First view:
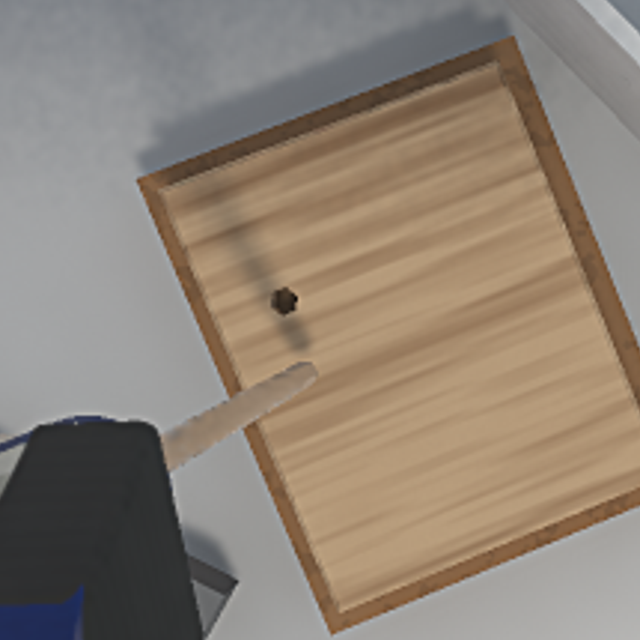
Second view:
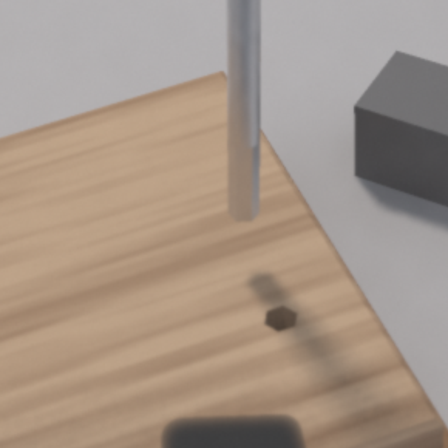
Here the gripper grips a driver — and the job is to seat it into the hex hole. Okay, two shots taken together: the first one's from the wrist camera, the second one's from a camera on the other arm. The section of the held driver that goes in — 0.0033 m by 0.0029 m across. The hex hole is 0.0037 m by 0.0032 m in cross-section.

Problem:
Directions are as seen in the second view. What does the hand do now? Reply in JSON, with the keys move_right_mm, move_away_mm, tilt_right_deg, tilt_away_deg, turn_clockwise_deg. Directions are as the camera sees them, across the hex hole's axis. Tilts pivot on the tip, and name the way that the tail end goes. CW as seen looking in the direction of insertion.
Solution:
{"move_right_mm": 3.2, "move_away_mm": -9.2, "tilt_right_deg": -3, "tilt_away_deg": -3, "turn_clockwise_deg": -20}

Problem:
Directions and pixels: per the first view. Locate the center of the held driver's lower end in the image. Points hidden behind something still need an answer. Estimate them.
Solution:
[306, 373]

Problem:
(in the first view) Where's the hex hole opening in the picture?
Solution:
[284, 301]

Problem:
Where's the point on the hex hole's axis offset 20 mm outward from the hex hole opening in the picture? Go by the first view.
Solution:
[258, 301]

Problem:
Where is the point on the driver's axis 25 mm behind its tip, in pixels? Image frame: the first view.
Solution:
[264, 396]

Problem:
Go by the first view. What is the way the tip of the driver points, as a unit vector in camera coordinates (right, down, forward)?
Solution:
[-0.08, -0.10, 0.99]

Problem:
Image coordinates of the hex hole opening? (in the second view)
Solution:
[280, 318]

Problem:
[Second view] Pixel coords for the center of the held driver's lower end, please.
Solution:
[243, 214]

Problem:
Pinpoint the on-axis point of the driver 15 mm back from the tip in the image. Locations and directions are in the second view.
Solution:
[243, 98]

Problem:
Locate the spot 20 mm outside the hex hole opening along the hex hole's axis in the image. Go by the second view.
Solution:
[273, 176]

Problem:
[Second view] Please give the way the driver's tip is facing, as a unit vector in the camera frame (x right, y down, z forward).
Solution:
[0.02, 0.70, 0.72]

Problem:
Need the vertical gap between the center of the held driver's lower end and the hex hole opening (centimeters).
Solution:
0.6 cm

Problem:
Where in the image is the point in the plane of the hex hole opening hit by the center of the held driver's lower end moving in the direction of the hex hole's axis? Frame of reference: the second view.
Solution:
[246, 257]

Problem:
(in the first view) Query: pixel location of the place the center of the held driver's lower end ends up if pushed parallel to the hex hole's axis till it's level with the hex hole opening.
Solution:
[312, 370]

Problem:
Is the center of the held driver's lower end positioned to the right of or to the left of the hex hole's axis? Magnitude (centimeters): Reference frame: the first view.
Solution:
Right, 0.4 cm

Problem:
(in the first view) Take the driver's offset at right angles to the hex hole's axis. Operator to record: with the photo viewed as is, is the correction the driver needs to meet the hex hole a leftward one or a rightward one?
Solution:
Leftward
